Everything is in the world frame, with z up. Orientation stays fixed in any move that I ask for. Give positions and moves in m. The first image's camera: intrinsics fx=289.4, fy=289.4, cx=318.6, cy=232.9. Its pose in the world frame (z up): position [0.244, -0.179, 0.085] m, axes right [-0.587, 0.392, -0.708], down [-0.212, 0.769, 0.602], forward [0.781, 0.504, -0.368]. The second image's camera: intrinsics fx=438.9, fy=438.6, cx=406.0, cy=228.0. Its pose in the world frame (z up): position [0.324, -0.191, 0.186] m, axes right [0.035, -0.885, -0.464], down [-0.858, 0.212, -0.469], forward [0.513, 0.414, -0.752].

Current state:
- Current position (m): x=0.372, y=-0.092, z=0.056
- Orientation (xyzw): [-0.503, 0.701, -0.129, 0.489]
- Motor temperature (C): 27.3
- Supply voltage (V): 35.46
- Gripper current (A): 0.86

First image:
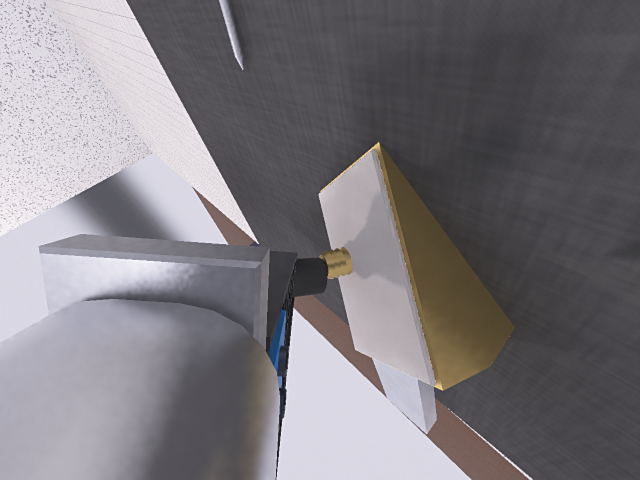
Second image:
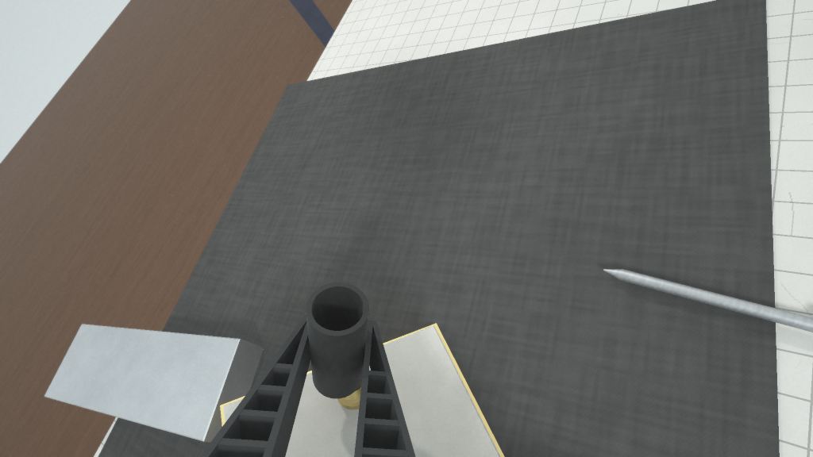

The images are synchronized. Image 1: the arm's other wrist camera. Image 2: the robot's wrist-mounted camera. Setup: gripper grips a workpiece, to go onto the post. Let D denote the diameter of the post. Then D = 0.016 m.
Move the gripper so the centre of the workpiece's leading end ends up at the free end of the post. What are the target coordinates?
x=0.372, y=-0.095, z=0.052
